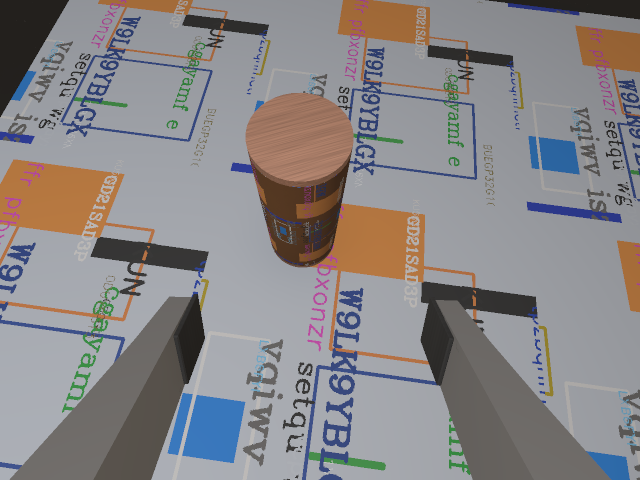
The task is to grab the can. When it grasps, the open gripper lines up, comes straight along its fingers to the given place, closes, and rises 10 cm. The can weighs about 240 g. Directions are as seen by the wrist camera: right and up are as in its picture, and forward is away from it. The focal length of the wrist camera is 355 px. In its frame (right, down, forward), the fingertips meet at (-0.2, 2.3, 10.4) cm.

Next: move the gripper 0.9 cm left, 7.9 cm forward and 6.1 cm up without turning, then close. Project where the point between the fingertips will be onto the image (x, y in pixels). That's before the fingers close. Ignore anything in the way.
(299, 166)

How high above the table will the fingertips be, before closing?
12.1 cm

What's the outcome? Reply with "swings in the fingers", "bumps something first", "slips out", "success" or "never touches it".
success

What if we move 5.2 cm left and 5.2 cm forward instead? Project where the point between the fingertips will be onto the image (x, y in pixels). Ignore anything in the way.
(197, 291)
